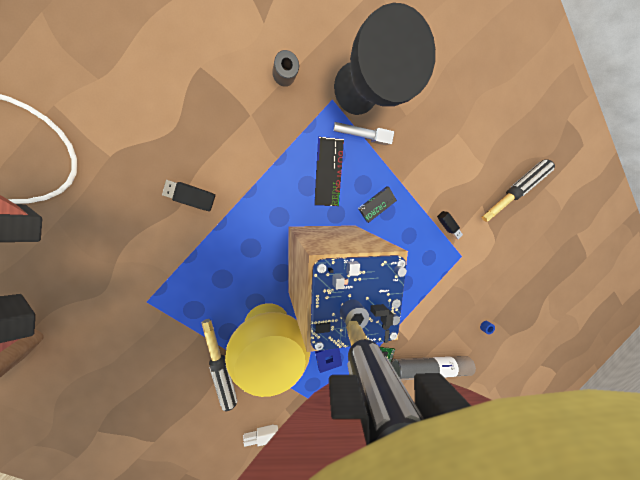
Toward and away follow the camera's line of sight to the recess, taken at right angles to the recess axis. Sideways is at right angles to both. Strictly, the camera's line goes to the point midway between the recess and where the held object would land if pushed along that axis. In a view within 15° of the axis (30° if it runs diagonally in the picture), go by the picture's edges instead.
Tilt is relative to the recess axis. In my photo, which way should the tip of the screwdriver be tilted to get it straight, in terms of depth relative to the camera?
Toward the camera
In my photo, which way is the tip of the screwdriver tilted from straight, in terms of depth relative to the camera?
Away from the camera
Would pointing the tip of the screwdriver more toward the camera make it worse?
No
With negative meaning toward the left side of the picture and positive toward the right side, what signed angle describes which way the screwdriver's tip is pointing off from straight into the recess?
+3°
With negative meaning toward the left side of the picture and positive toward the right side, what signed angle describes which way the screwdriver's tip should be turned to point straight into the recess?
-3°
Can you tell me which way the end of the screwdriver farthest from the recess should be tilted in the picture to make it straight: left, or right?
Right
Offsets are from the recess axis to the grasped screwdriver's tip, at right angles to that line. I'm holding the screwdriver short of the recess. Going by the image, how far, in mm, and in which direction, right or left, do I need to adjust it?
5 mm, right
